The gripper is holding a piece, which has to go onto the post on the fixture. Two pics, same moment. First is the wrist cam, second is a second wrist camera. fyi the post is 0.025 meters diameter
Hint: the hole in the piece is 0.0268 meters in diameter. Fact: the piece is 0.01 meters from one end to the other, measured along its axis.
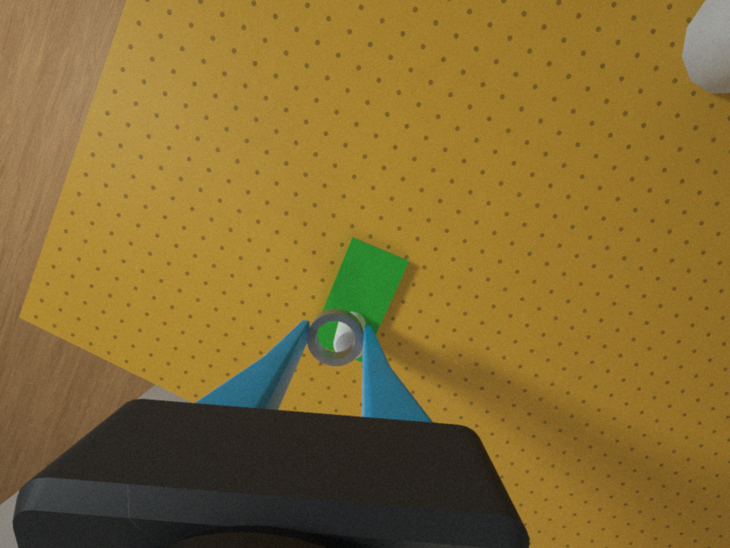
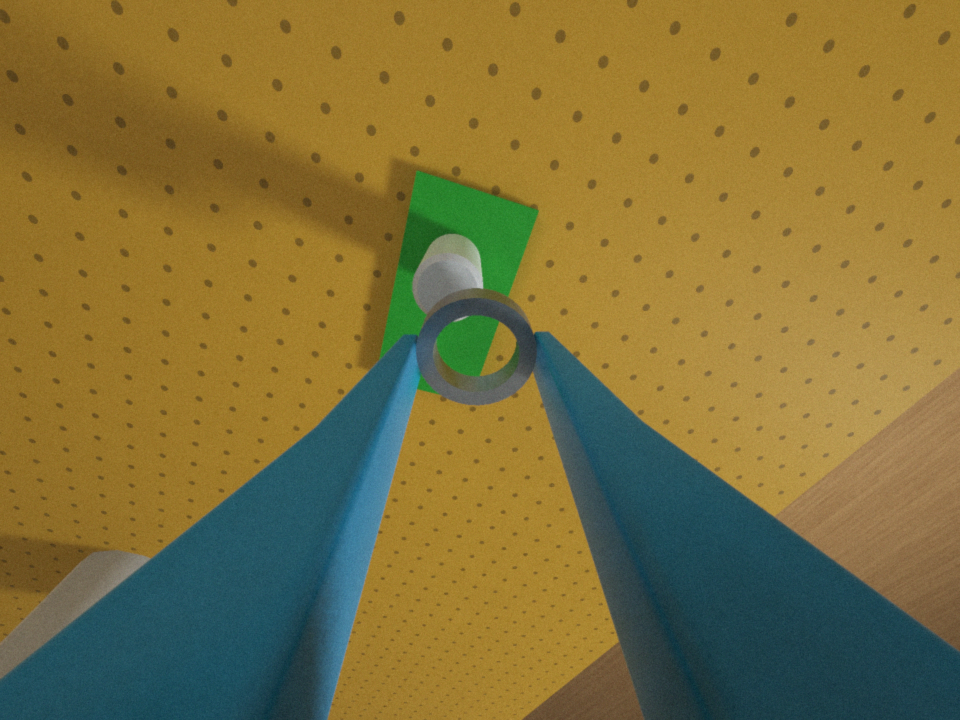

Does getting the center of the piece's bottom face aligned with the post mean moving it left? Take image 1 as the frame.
no
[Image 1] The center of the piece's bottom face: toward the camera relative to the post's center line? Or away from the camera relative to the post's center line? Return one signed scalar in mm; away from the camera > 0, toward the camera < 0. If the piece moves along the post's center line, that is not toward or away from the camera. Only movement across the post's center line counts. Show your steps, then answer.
Image 1: leading end at (336, 334), post at (349, 345)
Image 2: leading end at (476, 342), post at (447, 290)
Let g be the gap along the axis, d the offset away from image 1's camera, and s the offset to the right in image 1
s ≈ -10.9 mm
In image 1 it looks -6.7 mm out along the axis: 0.44 g + 0.9 d + 0.05 s = -6.7
In image 2 it looks 14.6 mm out along the axis: 0.31 g - 0.94 d + 0.14 s = 14.6
Solving: g = 12.6 mm, d = -13.0 mm
Answer: -13.0
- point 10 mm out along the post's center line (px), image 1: (348, 352)
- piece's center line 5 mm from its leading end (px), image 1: (335, 337)
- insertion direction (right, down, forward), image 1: [0.02, -0.18, 0.98]
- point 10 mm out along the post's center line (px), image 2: (445, 300)
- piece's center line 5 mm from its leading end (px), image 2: (476, 348)
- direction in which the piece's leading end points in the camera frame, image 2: [0.01, -0.47, 0.88]
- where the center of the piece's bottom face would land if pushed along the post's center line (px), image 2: (475, 327)
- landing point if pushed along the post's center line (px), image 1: (338, 327)
